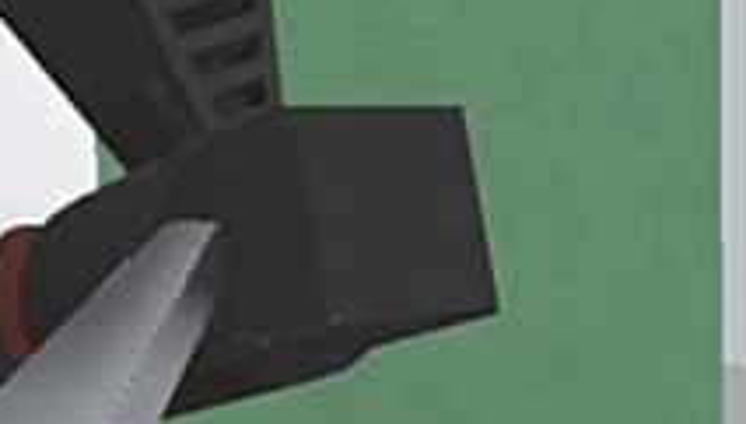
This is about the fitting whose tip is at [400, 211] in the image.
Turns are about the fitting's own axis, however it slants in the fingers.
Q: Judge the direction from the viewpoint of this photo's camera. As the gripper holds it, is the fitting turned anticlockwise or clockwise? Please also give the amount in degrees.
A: Clockwise, 17°
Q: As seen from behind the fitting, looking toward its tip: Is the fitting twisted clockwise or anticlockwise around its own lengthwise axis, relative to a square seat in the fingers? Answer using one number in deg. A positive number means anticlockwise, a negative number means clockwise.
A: 17
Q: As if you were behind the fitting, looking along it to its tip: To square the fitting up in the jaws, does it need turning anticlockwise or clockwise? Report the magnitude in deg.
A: Clockwise, 17°
